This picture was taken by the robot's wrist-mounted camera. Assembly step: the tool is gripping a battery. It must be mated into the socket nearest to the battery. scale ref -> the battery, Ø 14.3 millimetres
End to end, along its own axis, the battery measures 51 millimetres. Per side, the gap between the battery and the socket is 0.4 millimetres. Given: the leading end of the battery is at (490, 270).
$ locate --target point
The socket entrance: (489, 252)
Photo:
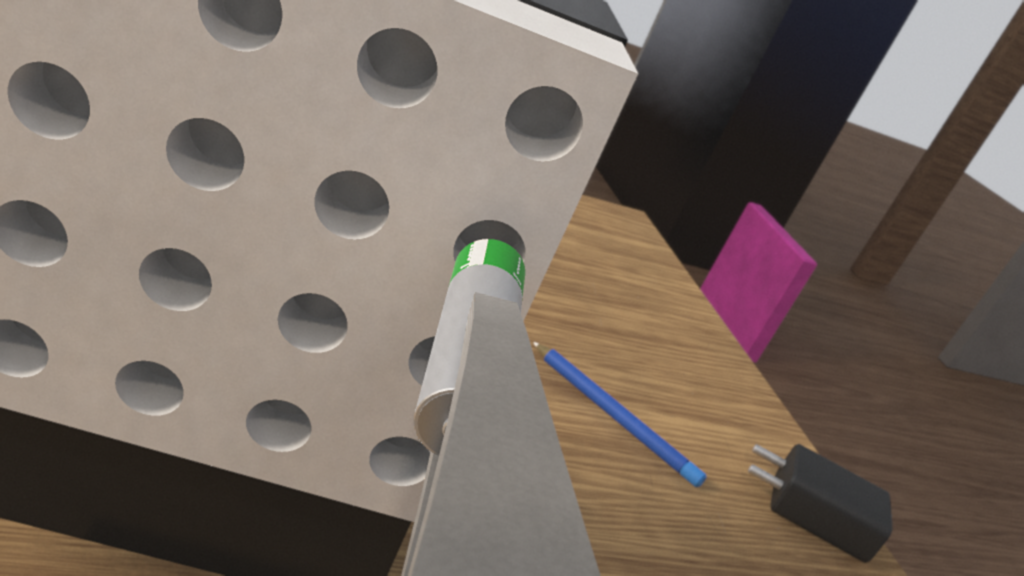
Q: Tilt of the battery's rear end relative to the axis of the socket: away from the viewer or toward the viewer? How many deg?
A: 1.2° away
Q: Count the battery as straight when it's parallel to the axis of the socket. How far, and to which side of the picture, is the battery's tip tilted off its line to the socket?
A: 4.9° to the right
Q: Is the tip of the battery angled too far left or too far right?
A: Too far right
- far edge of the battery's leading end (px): (489, 300)
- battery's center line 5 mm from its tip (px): (487, 282)
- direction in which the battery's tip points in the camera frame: [0.07, -0.50, 0.87]
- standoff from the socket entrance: 7.9 mm
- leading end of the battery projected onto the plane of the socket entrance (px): (490, 252)
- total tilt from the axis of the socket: 5.0°
